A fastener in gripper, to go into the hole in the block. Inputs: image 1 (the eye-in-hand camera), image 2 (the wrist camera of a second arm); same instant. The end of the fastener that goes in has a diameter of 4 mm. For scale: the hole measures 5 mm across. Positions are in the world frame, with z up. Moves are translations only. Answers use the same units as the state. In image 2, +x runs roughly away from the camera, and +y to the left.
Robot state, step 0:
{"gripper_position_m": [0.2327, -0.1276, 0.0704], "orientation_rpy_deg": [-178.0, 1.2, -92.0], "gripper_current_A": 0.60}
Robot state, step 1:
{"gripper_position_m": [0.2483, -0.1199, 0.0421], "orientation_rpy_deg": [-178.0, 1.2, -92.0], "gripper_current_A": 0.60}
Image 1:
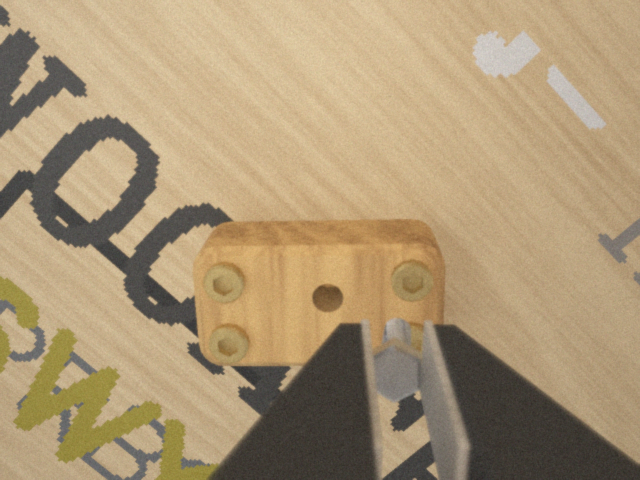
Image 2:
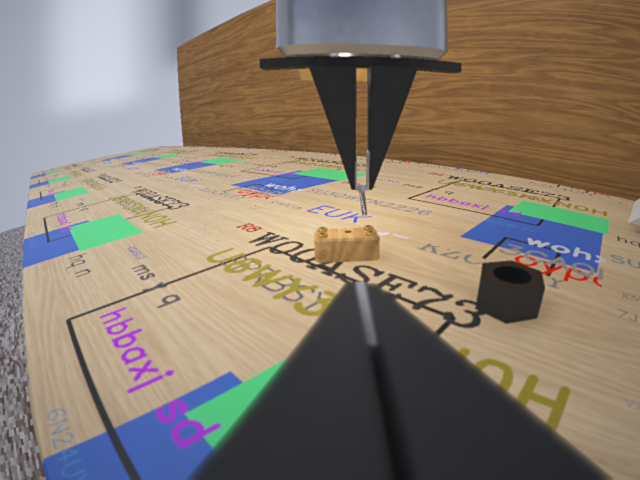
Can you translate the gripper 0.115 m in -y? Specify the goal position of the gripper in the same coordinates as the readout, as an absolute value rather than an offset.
[0.2483, -0.2349, 0.0421]
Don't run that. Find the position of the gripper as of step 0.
[0.2327, -0.1276, 0.0704]
